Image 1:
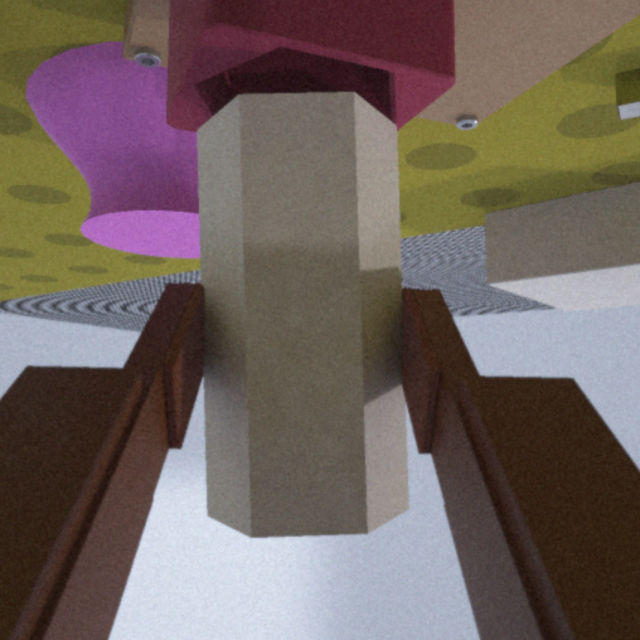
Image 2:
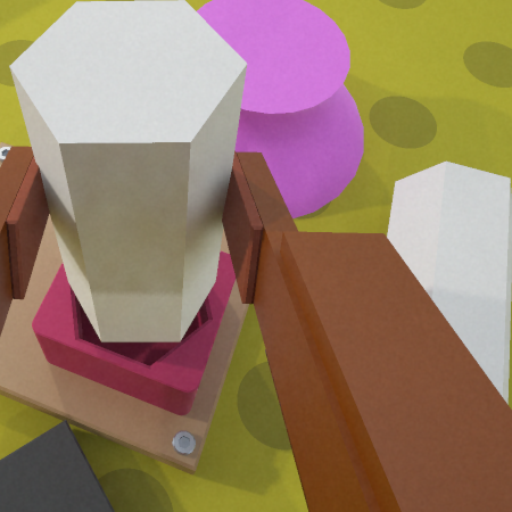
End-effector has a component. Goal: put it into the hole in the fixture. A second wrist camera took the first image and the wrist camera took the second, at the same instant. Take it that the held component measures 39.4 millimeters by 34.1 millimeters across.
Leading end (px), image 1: [297, 128]
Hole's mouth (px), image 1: [301, 106]
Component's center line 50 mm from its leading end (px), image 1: [304, 381]
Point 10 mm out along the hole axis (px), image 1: [300, 155]
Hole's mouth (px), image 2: [138, 292]
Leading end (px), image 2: [141, 281]
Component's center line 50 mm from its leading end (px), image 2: [134, 162]
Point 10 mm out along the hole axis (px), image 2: [139, 277]
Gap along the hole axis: 0.38 cm
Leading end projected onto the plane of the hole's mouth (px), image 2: [141, 287]
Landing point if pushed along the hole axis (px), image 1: [297, 109]
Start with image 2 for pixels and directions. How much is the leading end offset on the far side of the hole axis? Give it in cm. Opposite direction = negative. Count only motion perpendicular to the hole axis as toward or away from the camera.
0.16
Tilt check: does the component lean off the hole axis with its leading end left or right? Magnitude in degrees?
Right, 2°
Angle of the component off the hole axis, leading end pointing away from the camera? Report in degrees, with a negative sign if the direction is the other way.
-5
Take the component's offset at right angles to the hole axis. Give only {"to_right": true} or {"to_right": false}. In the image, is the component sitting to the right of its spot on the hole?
{"to_right": true}
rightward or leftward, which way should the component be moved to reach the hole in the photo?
leftward
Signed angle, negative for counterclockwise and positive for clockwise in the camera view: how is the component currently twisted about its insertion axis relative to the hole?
-21°
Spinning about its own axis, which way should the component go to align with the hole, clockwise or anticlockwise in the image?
It should go clockwise.
